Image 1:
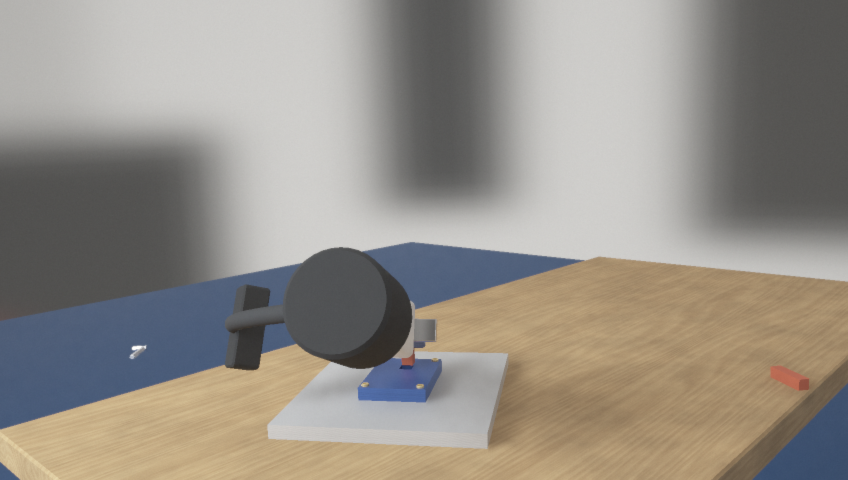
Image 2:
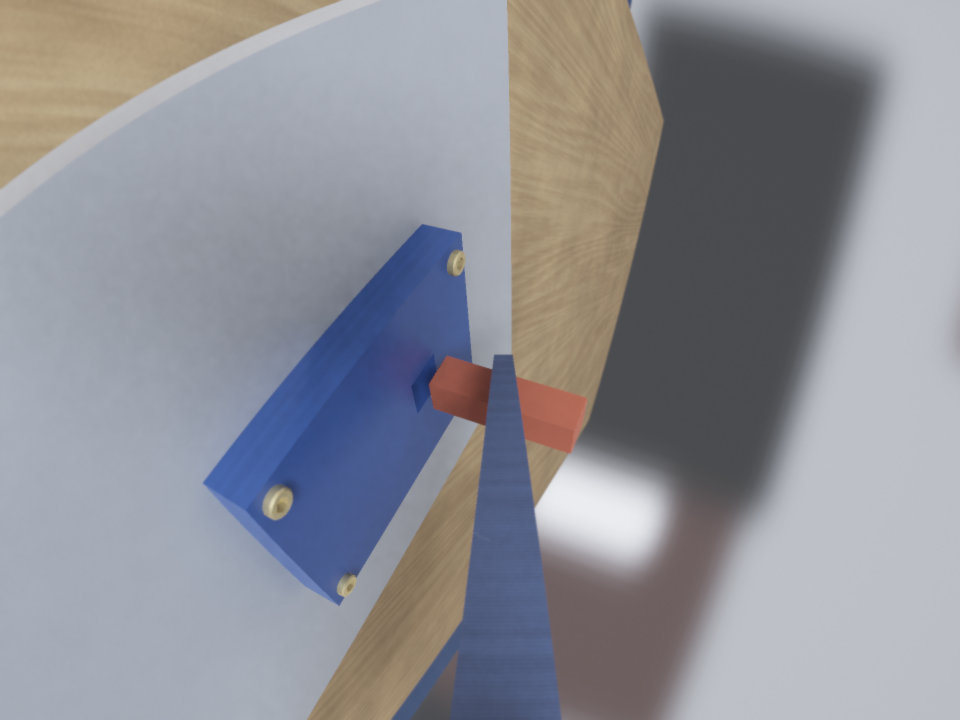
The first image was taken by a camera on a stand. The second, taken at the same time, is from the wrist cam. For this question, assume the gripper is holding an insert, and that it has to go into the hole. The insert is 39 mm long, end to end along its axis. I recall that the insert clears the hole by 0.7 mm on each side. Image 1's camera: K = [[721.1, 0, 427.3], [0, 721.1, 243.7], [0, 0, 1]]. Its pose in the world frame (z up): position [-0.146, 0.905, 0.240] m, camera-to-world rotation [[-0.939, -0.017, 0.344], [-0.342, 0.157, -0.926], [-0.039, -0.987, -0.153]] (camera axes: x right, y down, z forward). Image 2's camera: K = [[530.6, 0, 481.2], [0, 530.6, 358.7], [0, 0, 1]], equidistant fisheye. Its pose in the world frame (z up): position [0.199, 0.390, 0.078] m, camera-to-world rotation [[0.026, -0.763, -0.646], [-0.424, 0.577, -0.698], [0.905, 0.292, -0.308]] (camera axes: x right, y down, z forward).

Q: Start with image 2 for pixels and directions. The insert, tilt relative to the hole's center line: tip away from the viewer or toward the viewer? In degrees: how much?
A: Toward, 1°

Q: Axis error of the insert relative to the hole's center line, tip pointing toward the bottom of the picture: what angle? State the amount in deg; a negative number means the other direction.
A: 1

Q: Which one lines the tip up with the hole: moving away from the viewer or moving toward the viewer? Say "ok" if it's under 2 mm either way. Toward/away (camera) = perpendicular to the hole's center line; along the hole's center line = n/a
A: Toward

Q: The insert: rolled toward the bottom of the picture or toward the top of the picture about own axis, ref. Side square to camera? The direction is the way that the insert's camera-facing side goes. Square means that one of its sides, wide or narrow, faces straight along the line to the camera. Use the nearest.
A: Up

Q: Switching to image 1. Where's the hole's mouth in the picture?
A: (406, 367)

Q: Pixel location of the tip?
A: (408, 363)

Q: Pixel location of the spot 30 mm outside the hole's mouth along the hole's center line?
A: (405, 336)

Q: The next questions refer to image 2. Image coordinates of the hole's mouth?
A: (425, 384)

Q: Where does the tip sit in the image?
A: (439, 382)

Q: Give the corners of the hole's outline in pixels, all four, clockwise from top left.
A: (433, 353), (438, 382), (417, 414), (411, 386)

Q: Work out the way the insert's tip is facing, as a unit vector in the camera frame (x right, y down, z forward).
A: [-0.92, -0.27, 0.30]

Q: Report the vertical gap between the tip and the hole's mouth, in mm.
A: 2.4 mm

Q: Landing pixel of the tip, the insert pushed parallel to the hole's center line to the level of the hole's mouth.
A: (431, 379)

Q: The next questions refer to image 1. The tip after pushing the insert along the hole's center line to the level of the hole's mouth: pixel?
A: (408, 366)
